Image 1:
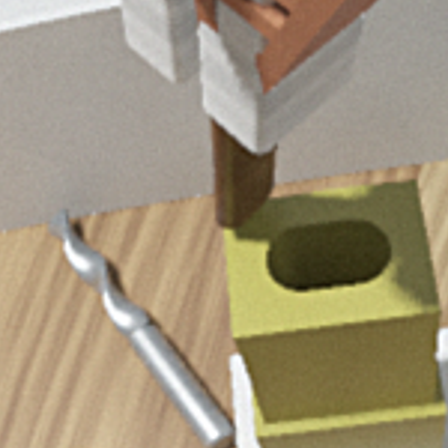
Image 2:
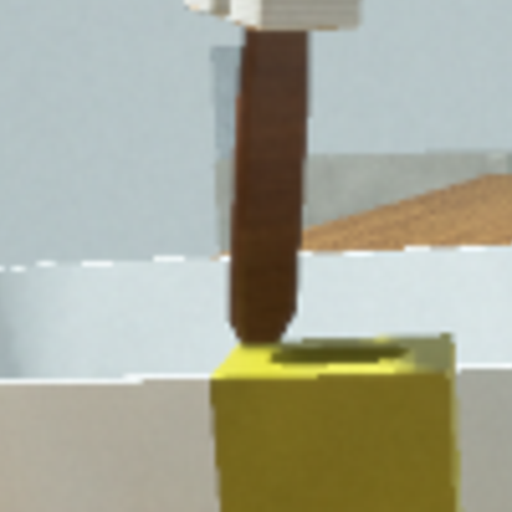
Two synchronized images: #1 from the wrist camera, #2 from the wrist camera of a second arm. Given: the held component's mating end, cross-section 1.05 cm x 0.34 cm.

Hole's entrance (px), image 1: (328, 254)
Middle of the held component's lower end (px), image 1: (244, 214)
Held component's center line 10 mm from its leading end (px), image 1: (245, 185)
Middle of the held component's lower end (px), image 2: (261, 341)
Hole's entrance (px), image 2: (337, 355)
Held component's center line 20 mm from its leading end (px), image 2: (267, 200)
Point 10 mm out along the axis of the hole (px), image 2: (332, 279)
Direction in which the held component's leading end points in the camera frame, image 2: [-0.08, 0.97, 0.23]
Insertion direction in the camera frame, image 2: [0.05, 1.00, 0.07]
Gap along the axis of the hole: 0 mm
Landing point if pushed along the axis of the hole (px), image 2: (261, 344)
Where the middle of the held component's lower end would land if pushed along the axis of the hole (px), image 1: (245, 215)

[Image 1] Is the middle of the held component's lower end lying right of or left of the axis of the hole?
Left

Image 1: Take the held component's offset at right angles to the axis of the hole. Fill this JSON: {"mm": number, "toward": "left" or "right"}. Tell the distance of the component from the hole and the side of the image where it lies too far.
{"mm": 11, "toward": "left"}

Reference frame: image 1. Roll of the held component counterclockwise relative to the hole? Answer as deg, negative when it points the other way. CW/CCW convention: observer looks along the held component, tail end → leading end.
40

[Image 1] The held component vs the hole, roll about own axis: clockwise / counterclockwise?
Counterclockwise

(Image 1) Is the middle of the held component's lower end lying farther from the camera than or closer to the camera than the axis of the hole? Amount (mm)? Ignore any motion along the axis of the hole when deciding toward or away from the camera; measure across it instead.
10 mm farther

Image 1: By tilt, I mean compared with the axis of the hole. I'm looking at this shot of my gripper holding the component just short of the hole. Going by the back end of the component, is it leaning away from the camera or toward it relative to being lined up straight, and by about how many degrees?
Toward the camera, 9°

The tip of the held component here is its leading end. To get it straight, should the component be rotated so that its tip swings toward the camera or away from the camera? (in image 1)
Toward the camera

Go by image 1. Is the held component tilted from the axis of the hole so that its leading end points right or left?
Left

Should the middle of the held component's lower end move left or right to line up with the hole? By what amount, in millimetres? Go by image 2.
10 mm right

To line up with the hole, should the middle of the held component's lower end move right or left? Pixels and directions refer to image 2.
Right
